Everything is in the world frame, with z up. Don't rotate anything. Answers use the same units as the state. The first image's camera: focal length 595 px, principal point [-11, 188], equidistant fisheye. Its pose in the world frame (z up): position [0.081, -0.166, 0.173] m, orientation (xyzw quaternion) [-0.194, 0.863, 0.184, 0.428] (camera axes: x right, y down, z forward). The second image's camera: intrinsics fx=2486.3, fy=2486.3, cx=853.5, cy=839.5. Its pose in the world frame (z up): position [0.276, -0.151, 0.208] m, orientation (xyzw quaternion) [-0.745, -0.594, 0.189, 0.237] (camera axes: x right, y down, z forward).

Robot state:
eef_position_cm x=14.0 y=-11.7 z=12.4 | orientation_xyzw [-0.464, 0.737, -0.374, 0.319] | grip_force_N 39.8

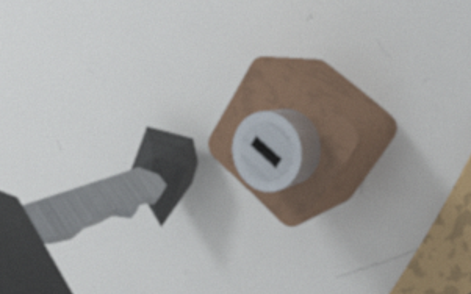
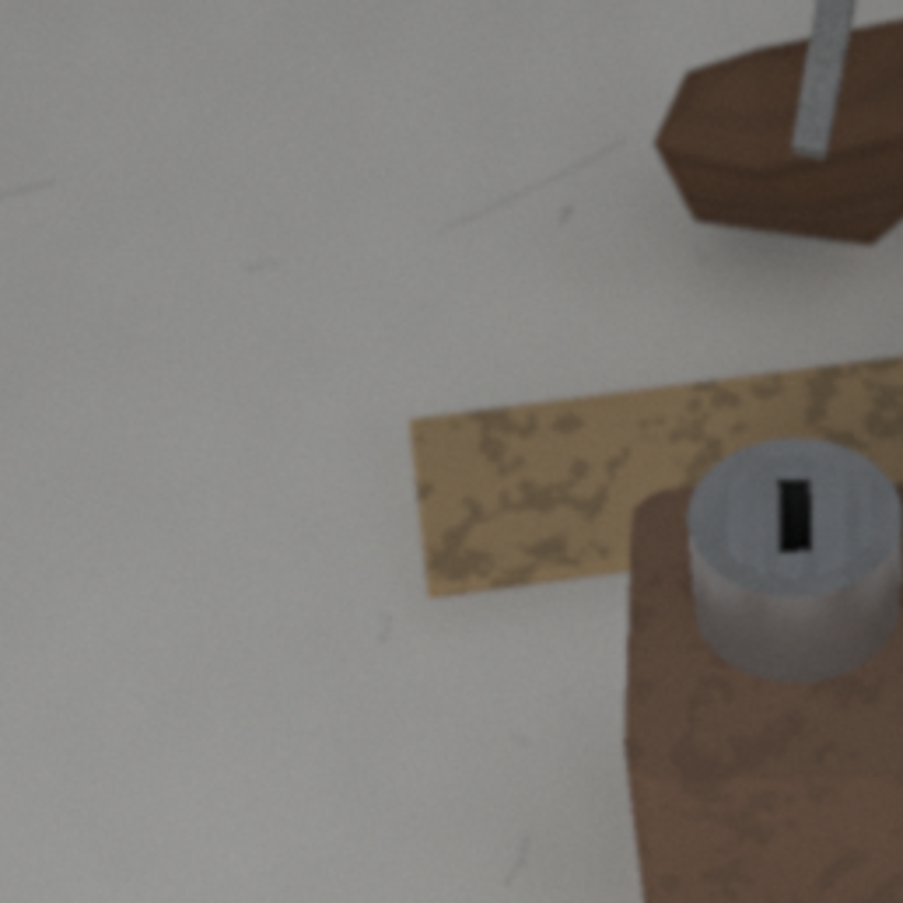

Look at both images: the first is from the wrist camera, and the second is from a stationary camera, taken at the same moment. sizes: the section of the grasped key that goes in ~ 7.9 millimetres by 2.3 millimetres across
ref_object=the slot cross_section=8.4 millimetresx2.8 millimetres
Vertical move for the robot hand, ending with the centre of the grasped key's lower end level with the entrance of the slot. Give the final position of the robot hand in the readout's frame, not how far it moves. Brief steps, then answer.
Now at x=14.0 y=-11.7 z=12.4
Move by x=0.0 y=0.0 z=-3.9
x: 14.0 + 0.0 = 14.0
y: -11.7 + 0.0 = -11.7
z: 12.4 - 3.9 = 8.5
Answer: x=14.0 y=-11.7 z=8.5
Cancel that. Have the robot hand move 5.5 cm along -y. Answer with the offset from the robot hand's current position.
x=0.0 y=-5.5 z=0.0
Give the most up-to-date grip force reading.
39.8 N
